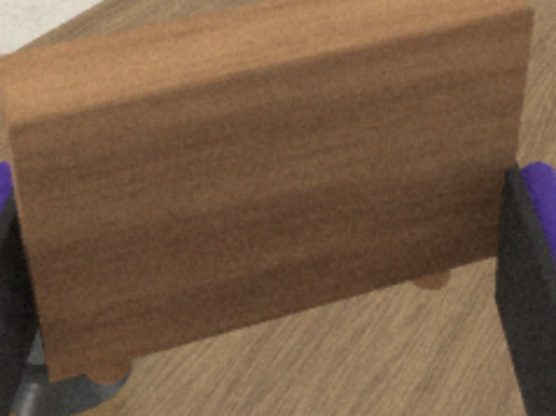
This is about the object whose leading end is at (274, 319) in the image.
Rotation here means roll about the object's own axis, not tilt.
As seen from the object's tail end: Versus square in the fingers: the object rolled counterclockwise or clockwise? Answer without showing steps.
Counterclockwise
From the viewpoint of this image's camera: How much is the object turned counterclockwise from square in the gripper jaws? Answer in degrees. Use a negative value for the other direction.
+20
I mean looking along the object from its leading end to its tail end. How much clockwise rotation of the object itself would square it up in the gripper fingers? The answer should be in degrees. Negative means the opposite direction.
-20
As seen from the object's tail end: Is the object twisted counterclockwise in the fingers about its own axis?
Yes
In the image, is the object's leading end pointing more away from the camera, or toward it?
Away
